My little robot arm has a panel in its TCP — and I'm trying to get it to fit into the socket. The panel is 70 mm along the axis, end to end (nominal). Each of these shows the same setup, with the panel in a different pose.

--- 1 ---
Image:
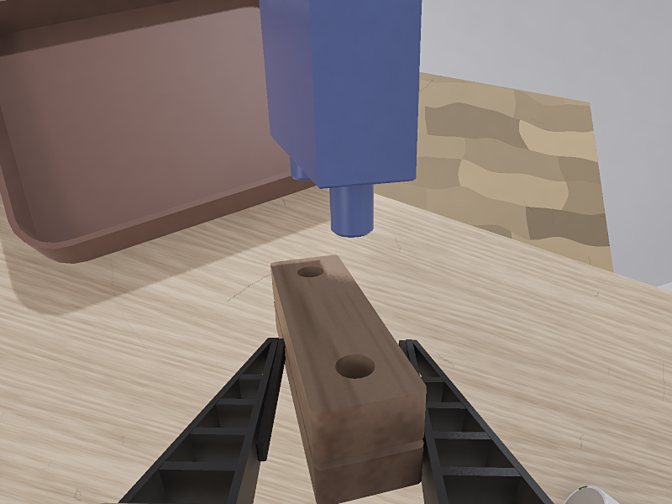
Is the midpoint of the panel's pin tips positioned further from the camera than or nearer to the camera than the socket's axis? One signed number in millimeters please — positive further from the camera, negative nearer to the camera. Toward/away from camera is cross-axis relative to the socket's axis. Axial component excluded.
0.0

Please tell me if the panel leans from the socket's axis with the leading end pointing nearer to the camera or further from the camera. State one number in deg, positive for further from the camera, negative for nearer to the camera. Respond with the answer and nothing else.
0

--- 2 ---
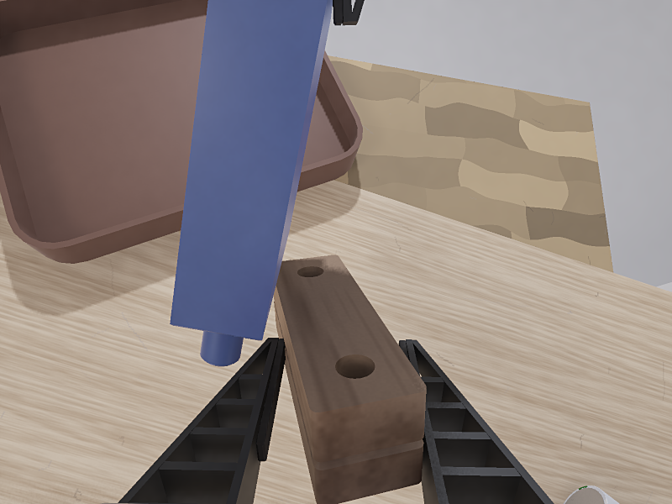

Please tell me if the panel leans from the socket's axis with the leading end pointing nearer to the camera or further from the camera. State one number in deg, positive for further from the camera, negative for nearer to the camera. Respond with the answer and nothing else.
-1

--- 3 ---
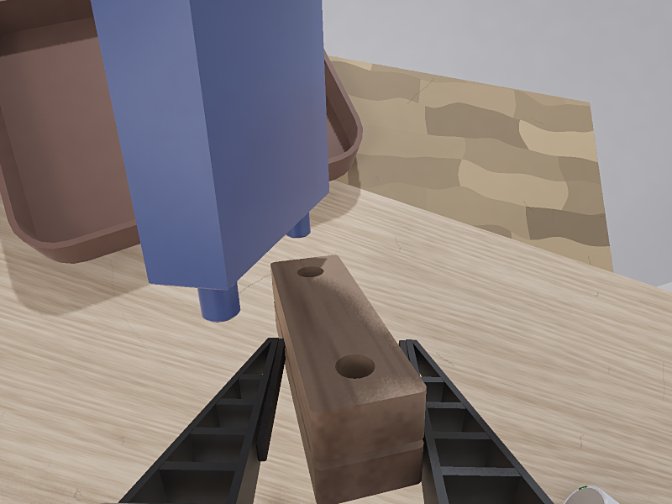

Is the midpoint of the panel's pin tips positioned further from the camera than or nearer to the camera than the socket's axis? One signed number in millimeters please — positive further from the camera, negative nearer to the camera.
+5.3

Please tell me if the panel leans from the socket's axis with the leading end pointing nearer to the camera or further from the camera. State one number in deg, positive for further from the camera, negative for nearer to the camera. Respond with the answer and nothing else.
0

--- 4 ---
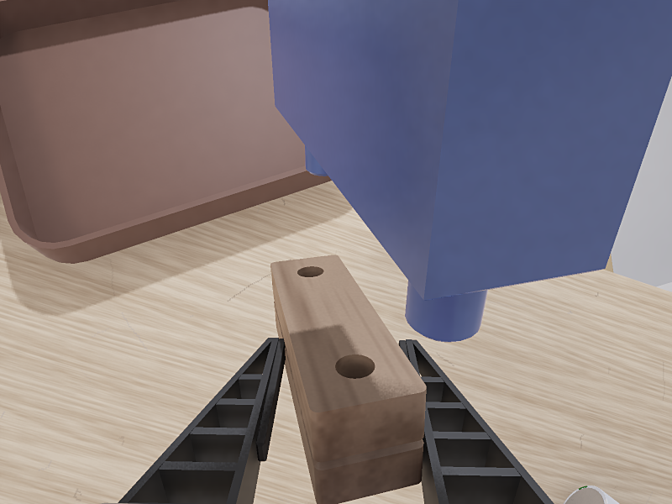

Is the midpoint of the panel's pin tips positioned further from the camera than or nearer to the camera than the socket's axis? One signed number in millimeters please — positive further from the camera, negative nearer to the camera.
-34.0

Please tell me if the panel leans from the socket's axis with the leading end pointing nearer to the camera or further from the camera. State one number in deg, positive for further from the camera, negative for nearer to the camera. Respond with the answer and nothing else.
+8

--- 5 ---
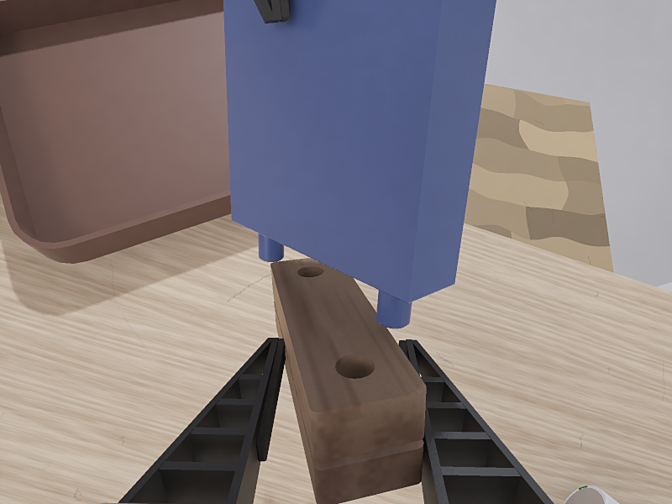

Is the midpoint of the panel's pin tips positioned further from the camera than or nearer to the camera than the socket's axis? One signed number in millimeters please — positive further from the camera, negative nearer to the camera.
+6.9

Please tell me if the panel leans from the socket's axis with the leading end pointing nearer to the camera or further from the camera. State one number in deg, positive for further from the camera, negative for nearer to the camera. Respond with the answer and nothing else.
-1

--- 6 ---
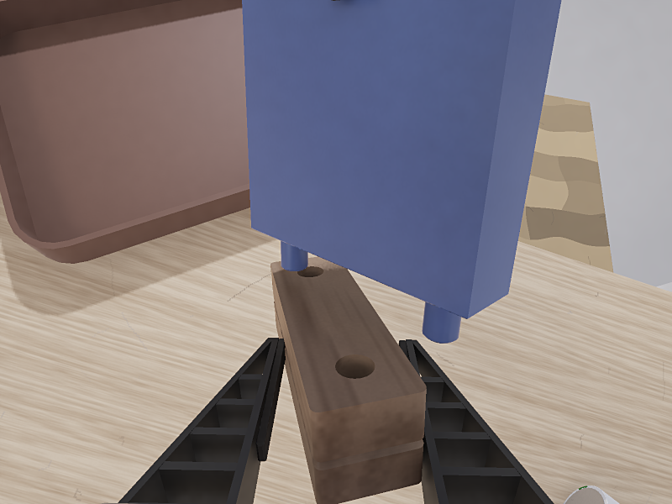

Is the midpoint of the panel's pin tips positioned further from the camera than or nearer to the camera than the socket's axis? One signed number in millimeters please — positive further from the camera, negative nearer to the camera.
-0.3

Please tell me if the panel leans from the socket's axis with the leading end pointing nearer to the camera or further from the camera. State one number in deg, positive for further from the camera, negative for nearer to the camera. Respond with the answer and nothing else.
-1

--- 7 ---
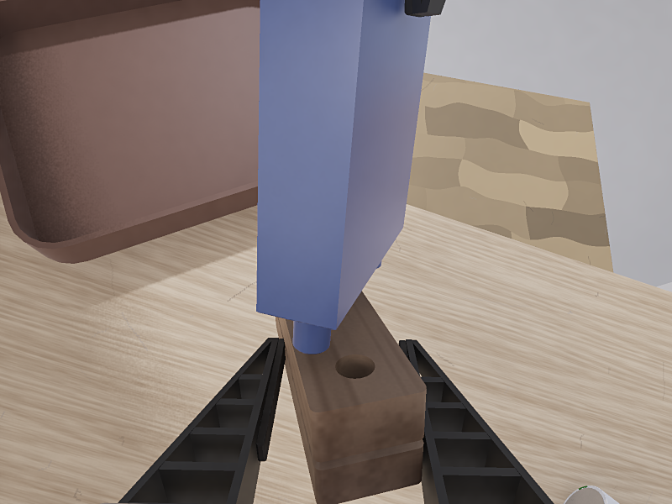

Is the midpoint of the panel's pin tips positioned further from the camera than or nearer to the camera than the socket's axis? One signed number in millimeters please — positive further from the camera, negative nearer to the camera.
+2.5

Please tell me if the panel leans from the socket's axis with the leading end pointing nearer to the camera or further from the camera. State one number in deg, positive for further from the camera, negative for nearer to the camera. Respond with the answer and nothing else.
-1

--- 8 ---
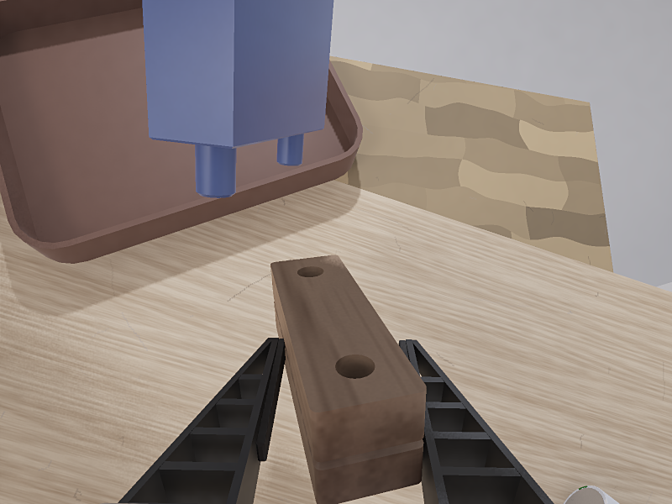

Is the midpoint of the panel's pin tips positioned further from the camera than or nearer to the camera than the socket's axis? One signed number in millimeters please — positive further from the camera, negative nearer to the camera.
+12.4

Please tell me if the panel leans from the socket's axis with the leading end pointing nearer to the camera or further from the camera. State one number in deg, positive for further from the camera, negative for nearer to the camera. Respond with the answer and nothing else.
-2
